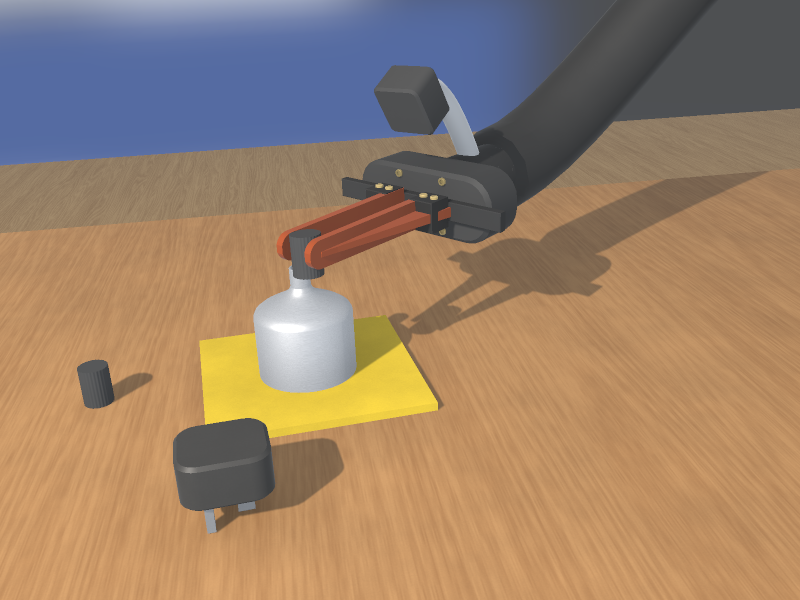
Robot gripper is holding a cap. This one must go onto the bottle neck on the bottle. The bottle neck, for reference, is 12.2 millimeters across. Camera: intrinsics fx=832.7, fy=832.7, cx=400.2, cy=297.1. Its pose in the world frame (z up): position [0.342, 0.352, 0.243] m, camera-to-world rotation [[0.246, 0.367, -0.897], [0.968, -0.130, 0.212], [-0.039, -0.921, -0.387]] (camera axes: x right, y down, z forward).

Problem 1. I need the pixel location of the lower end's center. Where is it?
(308, 274)

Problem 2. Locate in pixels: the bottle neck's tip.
(299, 267)

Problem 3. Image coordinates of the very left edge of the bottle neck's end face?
(288, 268)

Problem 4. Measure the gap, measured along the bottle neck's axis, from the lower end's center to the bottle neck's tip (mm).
6.4 mm

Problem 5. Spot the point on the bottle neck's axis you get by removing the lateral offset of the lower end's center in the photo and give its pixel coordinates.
(298, 256)

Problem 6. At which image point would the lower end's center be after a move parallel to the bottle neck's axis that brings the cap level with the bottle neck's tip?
(309, 285)

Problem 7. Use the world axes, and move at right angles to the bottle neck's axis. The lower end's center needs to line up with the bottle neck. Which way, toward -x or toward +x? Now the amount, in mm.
-x, 31.0 mm

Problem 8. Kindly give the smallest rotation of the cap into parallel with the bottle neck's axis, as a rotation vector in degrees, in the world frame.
[0, 3, 0]

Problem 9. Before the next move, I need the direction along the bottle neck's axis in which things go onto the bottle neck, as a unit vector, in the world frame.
[0.00, 0.00, -1.00]

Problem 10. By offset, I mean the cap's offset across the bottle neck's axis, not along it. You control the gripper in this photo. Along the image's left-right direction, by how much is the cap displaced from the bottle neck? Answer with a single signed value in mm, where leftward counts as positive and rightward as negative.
-5.2 mm

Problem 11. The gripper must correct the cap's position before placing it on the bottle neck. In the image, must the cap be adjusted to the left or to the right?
To the left

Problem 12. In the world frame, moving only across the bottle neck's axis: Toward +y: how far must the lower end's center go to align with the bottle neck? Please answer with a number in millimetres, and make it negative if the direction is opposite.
-1.8

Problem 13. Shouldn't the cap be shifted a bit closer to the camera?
No

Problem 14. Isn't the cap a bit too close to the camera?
Yes
